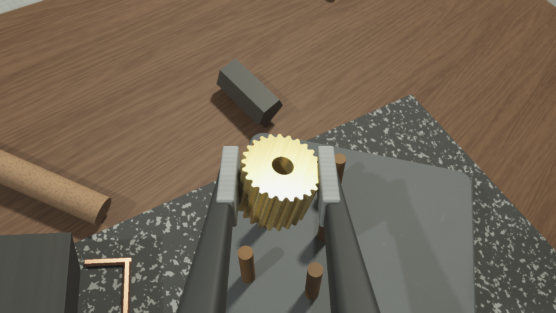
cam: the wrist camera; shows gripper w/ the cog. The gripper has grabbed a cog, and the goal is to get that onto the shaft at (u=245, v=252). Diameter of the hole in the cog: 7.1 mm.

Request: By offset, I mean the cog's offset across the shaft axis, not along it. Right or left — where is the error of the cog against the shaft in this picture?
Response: Right
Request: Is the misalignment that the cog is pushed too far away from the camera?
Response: Yes
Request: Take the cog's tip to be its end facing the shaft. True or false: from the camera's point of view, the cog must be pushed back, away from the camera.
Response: False
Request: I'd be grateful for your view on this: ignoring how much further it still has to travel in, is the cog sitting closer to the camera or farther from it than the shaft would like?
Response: farther
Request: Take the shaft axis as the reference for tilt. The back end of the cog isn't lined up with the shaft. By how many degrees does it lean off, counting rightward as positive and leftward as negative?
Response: +12°
